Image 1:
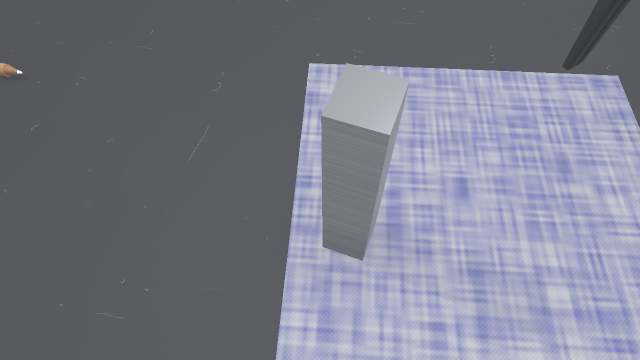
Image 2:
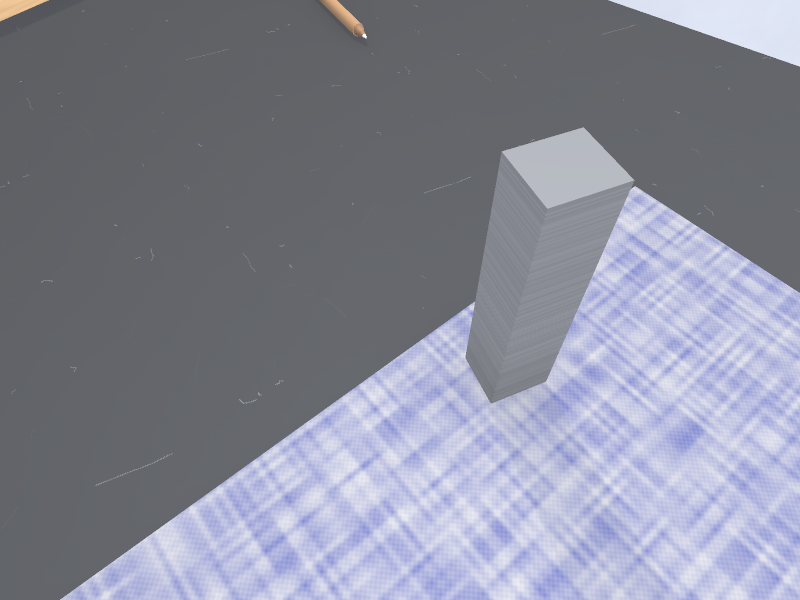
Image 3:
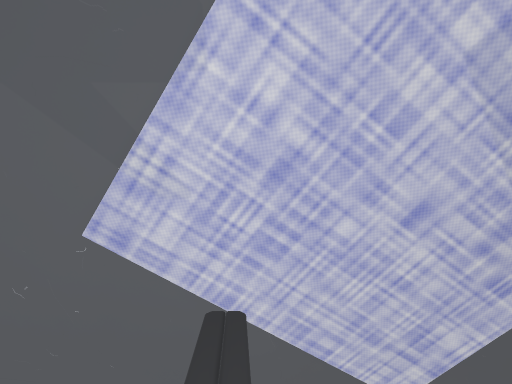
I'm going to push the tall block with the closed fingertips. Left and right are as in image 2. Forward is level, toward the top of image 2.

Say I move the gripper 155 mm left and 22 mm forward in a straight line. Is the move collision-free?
No.
